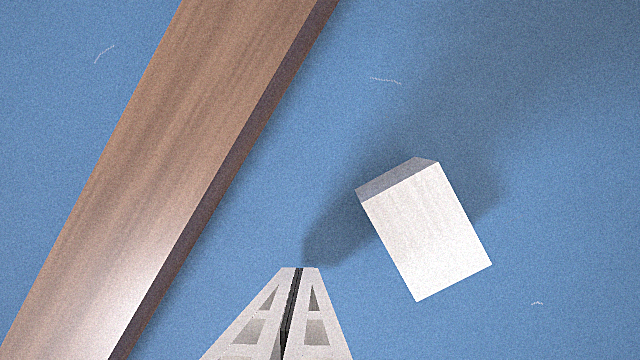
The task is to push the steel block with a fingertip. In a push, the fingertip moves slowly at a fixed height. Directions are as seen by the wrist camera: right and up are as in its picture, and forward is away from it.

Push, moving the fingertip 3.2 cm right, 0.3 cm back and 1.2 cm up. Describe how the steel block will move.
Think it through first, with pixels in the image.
The push goes from [300, 281] to [401, 246].
In the image, it goes mostly right.
The center of mass is at [415, 222].
The push's line passes below the center of mass.
Pushing right, below the center of mass, turns it counterclockwise.
Answer: It slides, and turns counterclockwise by about 30° (seen from above).

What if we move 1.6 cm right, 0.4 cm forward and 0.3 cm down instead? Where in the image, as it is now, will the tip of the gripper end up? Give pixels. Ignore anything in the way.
[349, 287]
